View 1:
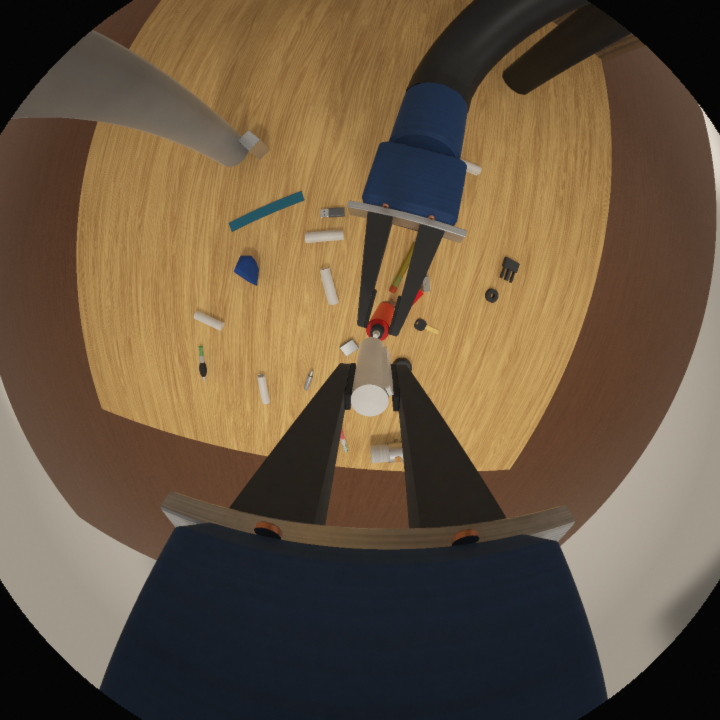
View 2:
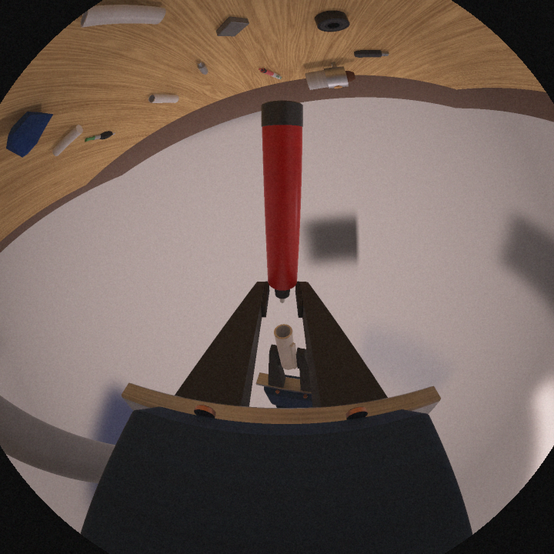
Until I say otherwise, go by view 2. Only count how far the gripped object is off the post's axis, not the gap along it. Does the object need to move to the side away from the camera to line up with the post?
Yes
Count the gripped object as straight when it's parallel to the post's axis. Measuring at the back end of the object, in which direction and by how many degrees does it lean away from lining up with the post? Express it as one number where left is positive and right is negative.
-6°
